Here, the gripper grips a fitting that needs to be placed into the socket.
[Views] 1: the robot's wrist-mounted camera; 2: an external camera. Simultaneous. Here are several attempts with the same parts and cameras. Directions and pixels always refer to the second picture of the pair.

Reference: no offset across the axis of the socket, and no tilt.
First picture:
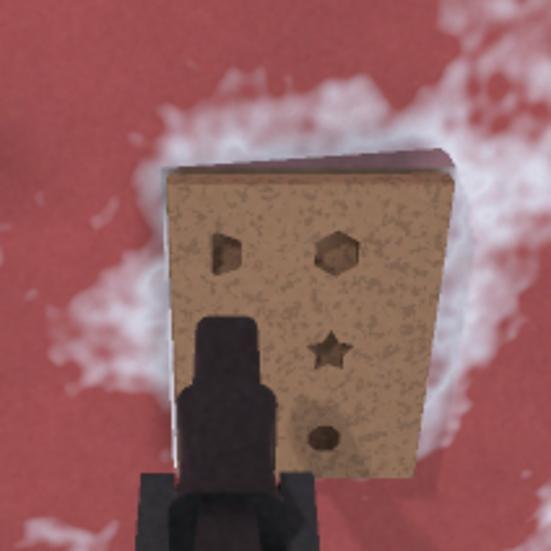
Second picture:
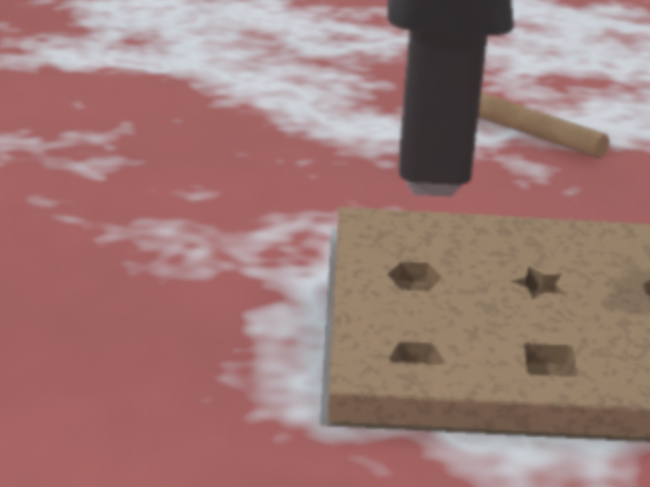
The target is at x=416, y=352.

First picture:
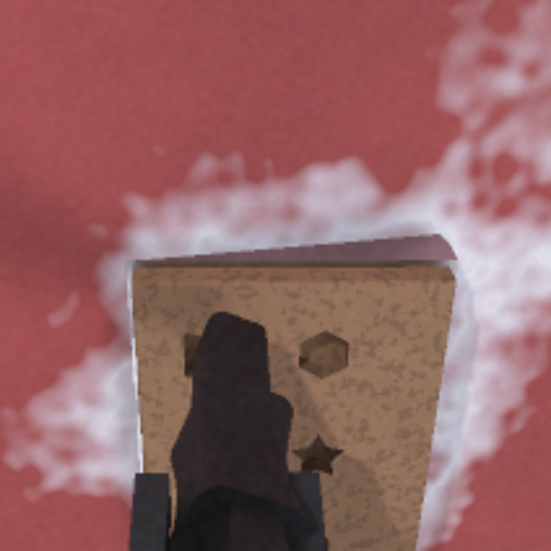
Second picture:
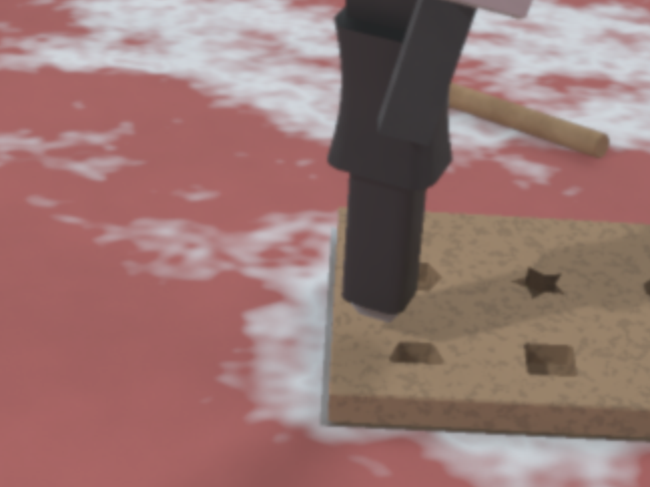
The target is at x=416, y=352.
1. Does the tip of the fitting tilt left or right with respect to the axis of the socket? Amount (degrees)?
0.0 deg
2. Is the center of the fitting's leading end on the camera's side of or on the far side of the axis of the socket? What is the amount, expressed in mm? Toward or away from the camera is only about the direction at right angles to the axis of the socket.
6 mm to the far side
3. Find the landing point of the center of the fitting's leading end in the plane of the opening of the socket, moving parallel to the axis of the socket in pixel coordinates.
x=376, y=331
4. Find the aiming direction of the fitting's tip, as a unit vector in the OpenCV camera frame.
[-0.07, 0.82, 0.57]
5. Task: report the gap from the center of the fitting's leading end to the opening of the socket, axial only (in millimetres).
5

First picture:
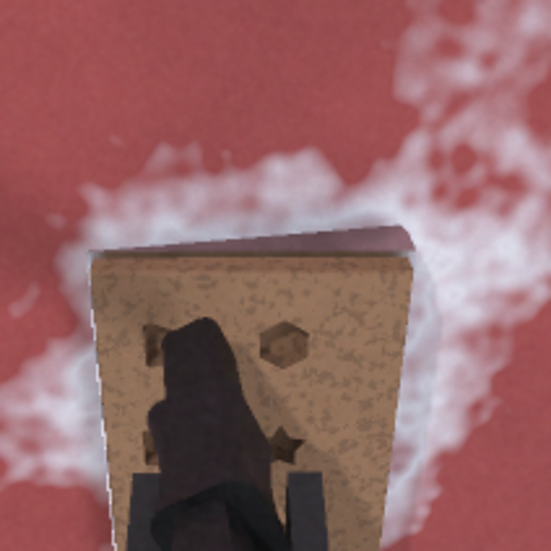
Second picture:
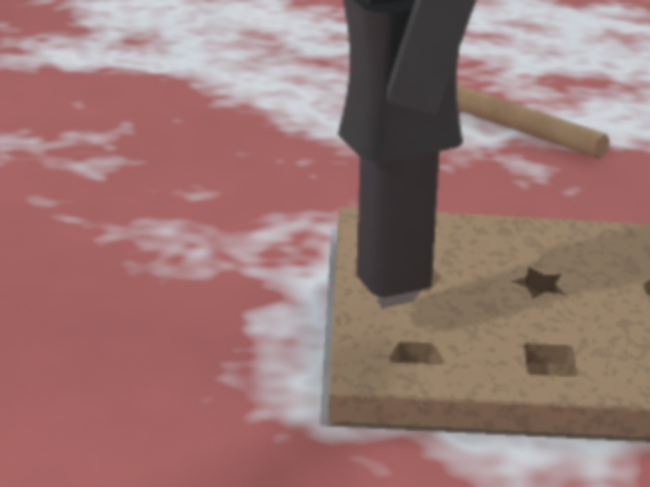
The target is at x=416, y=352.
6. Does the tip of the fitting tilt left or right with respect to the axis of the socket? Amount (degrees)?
2.1 deg right
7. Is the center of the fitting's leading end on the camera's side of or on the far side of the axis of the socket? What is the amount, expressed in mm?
8 mm to the far side
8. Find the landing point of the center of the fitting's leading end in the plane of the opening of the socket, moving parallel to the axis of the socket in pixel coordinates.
x=391, y=326
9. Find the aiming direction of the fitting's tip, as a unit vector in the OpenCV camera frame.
[-0.04, 0.87, 0.50]
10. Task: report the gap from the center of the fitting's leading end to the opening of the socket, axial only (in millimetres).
7
